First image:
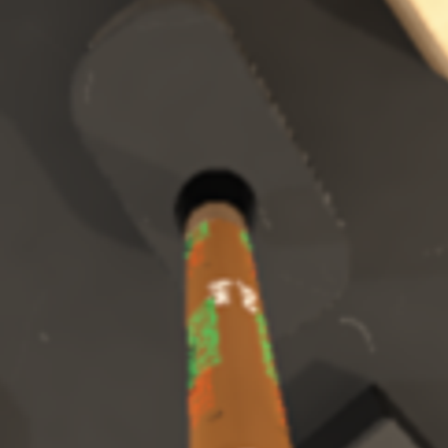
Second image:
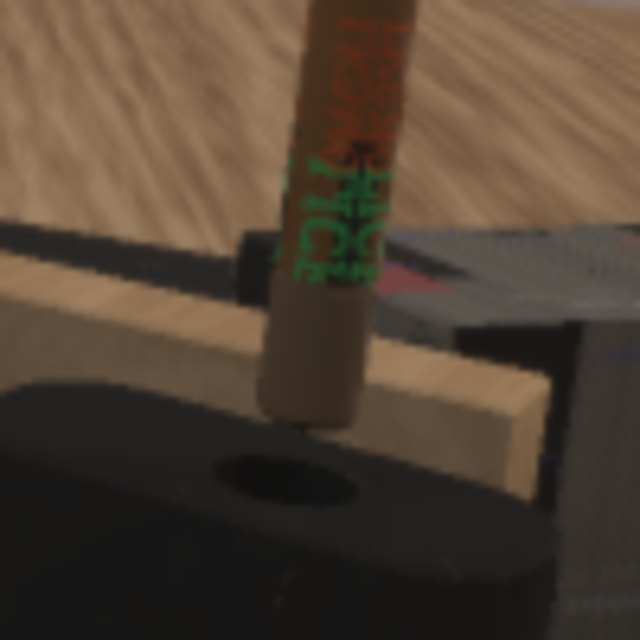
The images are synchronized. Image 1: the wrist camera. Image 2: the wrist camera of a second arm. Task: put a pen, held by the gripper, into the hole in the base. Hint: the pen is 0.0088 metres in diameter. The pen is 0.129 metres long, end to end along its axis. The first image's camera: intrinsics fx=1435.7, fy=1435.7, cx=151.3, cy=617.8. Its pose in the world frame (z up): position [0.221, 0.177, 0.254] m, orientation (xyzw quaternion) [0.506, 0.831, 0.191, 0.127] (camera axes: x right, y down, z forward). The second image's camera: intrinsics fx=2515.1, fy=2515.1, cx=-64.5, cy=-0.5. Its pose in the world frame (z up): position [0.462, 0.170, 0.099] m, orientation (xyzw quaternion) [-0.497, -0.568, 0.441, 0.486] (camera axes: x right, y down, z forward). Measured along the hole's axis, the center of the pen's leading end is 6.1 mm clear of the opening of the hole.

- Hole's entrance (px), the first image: (216, 210)
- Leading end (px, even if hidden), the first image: (215, 232)
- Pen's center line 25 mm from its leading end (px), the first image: (220, 271)
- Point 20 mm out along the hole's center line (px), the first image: (219, 238)
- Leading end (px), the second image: (305, 419)
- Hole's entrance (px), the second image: (284, 480)
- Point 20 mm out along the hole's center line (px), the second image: (316, 253)
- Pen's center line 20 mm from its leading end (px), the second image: (337, 188)
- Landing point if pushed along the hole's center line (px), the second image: (295, 488)
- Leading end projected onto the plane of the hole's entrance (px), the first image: (214, 224)
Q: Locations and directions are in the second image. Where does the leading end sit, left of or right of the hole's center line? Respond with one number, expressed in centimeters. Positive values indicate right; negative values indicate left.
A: +0.10
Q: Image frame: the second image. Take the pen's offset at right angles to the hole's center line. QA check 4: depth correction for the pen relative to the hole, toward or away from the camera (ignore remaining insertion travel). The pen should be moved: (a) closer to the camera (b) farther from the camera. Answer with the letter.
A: b
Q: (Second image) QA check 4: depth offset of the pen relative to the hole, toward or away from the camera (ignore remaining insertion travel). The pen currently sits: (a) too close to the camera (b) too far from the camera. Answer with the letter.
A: a
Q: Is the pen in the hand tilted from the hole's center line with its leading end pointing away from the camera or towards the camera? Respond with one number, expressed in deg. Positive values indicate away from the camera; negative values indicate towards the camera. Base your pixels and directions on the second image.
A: 0.0
